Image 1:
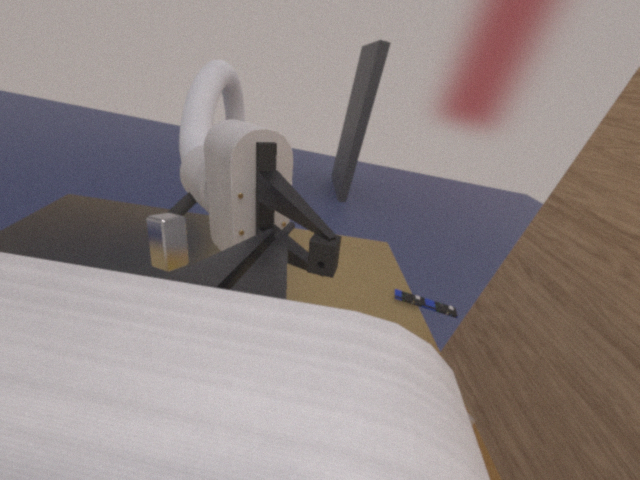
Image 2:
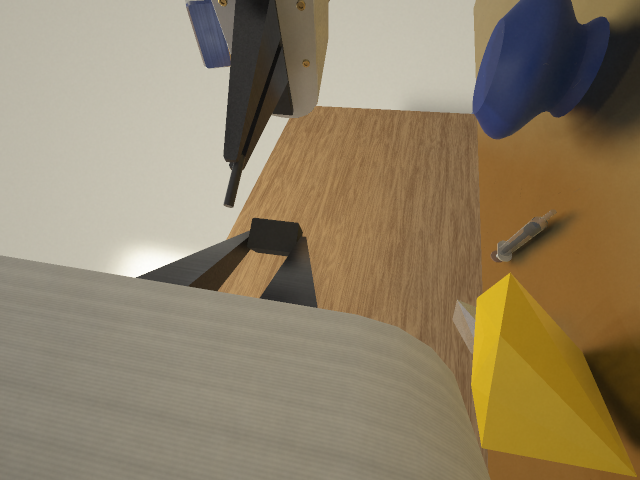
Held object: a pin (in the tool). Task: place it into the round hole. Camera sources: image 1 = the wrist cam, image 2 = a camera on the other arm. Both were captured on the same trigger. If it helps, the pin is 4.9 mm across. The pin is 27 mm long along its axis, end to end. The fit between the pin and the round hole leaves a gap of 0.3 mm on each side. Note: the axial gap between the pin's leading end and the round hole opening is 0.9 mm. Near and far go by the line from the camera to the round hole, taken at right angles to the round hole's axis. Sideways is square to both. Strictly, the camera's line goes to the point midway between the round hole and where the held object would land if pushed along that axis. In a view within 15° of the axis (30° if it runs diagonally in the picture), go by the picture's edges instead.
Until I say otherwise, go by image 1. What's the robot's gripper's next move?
Move the pin 30.8 mm right and 11.1 mm away from the camera. Then slide it straight in.
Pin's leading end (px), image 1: (291, 225)
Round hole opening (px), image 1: (320, 264)
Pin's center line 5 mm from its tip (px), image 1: (289, 228)
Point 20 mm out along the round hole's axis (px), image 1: (312, 280)
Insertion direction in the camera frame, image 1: [0.27, -0.39, 0.88]
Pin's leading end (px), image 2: (228, 206)
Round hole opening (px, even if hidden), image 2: (285, 225)
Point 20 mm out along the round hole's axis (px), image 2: (291, 191)
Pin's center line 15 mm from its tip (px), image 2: (235, 178)
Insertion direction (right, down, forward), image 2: [-0.13, 0.97, -0.19]
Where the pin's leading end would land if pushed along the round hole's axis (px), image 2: (227, 208)
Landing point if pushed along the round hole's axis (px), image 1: (292, 224)
